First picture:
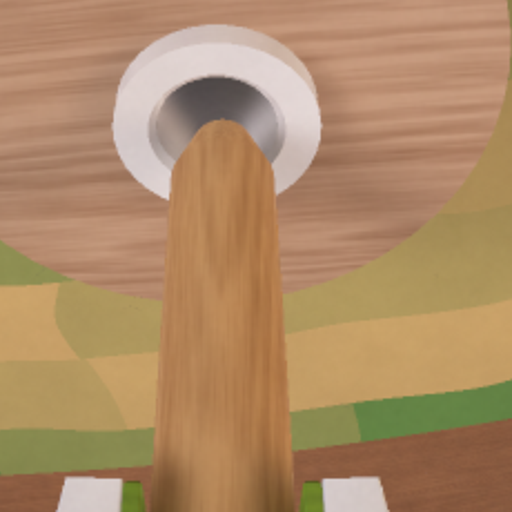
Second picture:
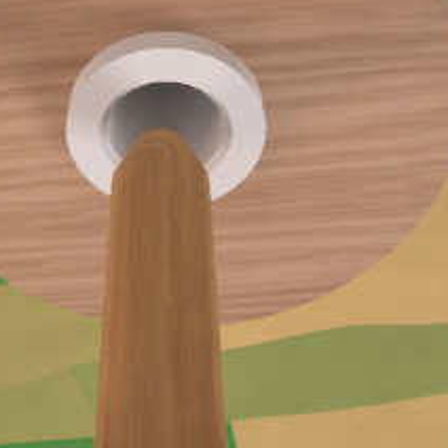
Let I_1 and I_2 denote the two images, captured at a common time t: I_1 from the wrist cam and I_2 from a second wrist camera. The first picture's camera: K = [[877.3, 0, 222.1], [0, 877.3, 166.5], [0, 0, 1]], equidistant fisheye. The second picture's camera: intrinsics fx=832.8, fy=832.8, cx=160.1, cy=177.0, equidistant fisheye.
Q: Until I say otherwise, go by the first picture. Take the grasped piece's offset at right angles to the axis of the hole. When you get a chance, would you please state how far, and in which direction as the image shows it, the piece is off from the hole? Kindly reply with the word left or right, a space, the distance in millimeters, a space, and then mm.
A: right 1.0 mm
